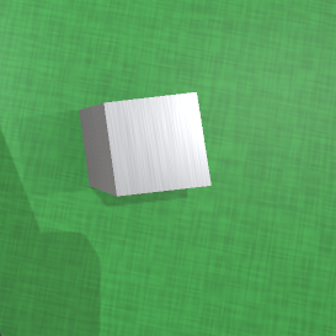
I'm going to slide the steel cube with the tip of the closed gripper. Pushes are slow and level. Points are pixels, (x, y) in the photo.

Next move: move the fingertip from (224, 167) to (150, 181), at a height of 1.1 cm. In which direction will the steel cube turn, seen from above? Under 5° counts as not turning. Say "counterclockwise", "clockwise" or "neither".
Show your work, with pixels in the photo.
In the photo, it goes mostly left.
The center of mass is at (137, 143). Projected to the push's height, it's at (129, 143).
The push's line passes below the center of mass.
Pushing left, below the center of mass, turns it clockwise.
Answer: clockwise
